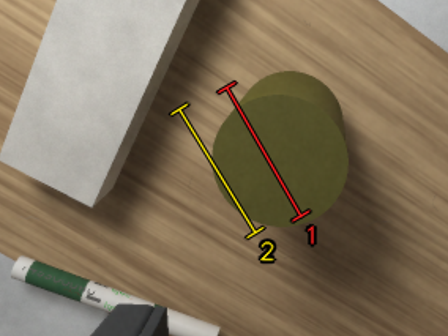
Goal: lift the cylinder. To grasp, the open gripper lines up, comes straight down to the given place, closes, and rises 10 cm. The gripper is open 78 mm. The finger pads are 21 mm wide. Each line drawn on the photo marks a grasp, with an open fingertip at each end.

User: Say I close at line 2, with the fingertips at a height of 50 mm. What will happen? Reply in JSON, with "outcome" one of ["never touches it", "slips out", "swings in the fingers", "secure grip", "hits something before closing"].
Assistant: {"outcome": "slips out"}
